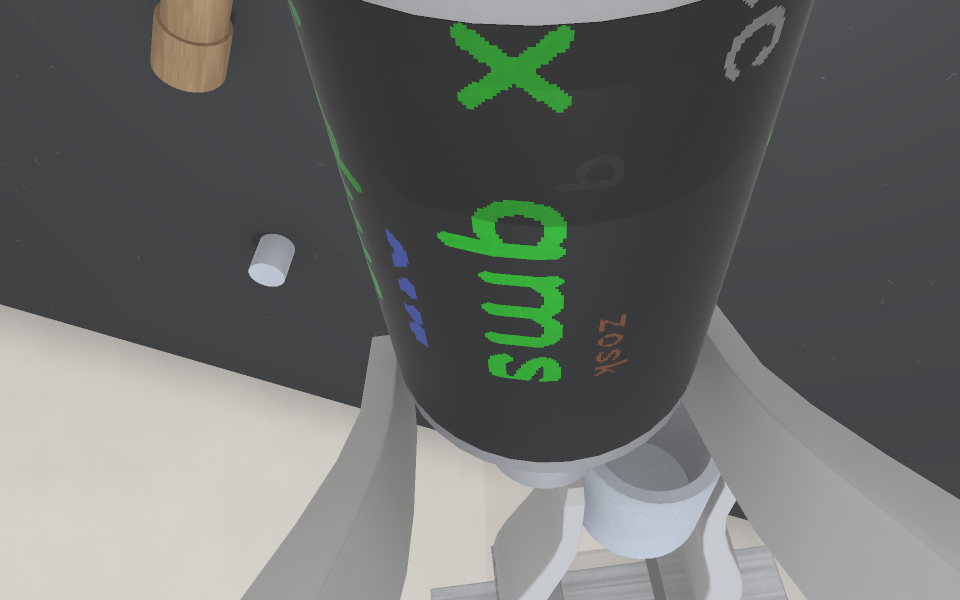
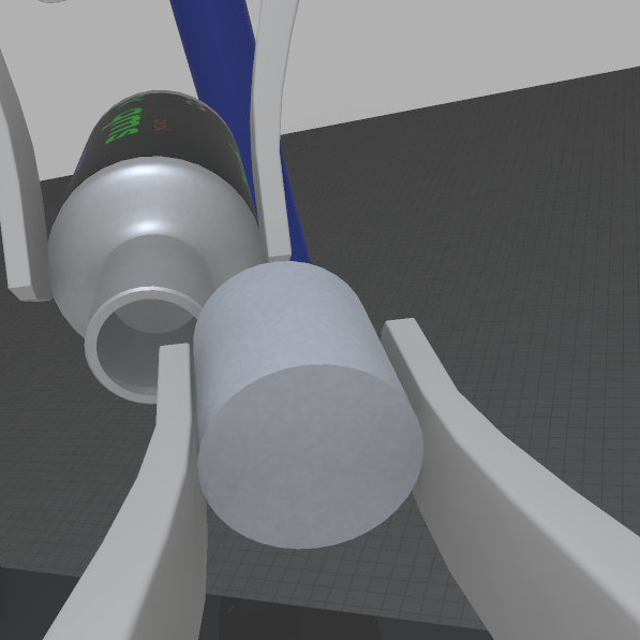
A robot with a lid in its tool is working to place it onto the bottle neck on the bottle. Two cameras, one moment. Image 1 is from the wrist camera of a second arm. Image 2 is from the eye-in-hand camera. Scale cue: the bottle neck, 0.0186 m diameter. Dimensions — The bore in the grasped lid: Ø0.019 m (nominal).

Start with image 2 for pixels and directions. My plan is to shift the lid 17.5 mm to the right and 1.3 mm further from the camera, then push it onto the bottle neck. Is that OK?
No. That move goes the wrong way. Move the lid 17.5 mm to the left and 1.3 mm further from the camera. Then push it straight on.
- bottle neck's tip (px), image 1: (544, 433)
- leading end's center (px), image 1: (652, 435)
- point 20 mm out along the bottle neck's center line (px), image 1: (543, 483)
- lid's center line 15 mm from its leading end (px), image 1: (642, 472)
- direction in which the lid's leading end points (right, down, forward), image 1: [-0.07, -0.59, -0.80]
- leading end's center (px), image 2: (281, 341)
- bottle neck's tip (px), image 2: (152, 348)
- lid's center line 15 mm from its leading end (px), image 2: (296, 403)
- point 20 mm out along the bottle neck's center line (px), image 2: (147, 433)
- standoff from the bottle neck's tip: 3.7 mm
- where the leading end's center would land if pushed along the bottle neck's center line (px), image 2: (278, 328)
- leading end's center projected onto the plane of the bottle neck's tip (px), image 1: (655, 424)
